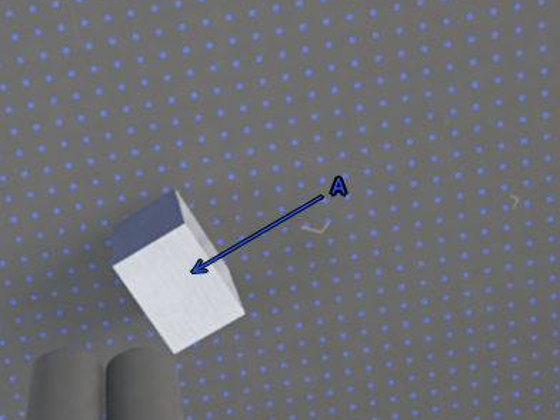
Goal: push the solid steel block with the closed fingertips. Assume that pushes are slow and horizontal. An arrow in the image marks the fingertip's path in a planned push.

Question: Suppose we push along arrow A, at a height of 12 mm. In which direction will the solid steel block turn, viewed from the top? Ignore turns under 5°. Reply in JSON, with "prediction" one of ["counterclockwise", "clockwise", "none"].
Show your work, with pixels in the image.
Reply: The push goes from (321, 196) to (193, 271).
In the image, it goes mostly left.
The center of mass is at (174, 267). Projected to the push's height, it's at (172, 259).
The push's line passes below the center of mass.
Pushing left, below the center of mass, turns it clockwise.
Answer: {"prediction": "clockwise"}
